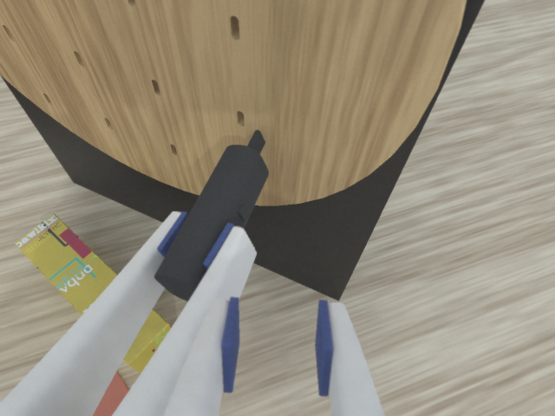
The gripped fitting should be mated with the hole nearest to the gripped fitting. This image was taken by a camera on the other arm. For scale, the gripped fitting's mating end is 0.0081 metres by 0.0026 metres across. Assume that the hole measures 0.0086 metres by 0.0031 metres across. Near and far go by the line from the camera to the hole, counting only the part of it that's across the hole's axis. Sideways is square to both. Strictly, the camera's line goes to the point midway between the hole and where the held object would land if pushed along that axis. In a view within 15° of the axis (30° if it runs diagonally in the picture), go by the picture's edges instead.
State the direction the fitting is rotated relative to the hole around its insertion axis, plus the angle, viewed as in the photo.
counterclockwise, 21°
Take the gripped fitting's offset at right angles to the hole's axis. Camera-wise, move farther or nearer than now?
Nearer
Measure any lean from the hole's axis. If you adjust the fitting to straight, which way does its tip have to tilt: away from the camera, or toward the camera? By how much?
Toward the camera, 2 degrees
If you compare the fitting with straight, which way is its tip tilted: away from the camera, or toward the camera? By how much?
Away from the camera, 2 degrees
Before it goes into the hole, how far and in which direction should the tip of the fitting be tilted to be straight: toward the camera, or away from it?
2° toward the camera
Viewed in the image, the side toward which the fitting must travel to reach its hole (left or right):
Left
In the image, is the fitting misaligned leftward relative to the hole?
No
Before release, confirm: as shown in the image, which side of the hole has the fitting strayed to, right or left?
Right
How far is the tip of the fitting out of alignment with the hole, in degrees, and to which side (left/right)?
4 degrees, left
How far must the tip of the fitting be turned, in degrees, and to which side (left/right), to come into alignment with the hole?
4 degrees, right
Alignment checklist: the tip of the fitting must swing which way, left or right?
right
